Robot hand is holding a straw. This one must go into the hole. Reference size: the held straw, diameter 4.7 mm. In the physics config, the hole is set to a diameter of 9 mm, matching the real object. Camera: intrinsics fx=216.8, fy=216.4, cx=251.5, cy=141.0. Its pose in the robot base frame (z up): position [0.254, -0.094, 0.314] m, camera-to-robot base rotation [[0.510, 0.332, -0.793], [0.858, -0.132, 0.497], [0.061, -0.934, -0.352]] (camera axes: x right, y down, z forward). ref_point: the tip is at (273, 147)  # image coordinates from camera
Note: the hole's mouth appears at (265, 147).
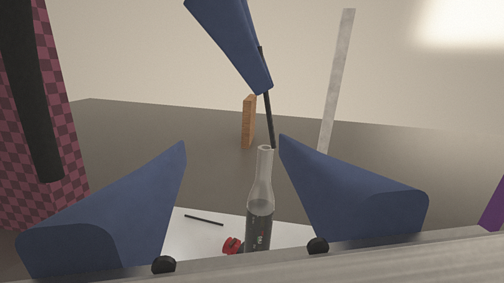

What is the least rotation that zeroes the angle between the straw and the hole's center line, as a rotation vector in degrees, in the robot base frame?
[-9, 10, 0]
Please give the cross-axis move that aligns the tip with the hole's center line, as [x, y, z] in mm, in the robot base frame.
[-11.5, -0.5, 0.0]
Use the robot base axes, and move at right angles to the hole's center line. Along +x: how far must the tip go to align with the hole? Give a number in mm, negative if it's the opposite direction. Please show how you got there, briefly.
Move right ≈ -7.3 mm, along [0.60, 0.80, 0.00]
Move to the far side ≈ 8.8 mm, along [-0.80, 0.60, 0.00]
x: -7.3 × 0.6 + 8.8 × -0.8 = -11.4 mm
=> -11.4
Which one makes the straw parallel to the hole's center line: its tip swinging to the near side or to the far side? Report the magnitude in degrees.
Far side, 3 degrees
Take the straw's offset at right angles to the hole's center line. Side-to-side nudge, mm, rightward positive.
-7.3 mm
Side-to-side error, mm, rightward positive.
7.3 mm
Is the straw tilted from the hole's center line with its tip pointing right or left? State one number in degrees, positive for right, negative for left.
13
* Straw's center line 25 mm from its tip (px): (269, 120)
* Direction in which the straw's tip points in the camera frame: [0.17, 0.95, 0.28]
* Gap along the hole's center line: 3.9 mm
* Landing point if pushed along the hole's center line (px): (273, 151)
